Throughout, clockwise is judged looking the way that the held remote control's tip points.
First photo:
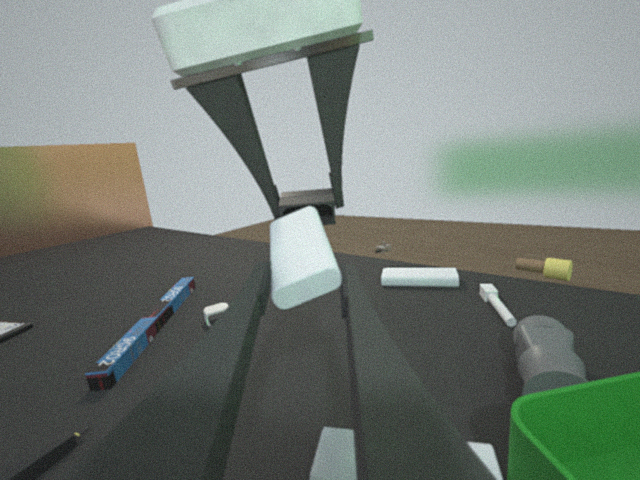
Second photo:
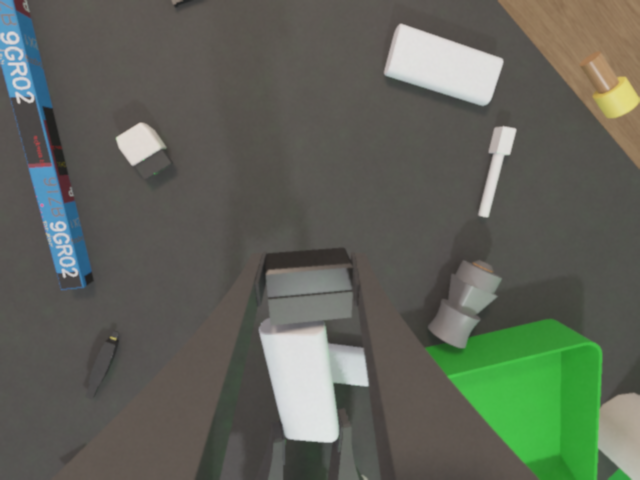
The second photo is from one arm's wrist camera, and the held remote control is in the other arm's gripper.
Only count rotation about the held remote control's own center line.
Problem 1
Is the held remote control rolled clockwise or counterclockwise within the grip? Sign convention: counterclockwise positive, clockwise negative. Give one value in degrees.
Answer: +23.5
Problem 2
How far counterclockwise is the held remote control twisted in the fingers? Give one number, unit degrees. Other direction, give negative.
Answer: +23.5
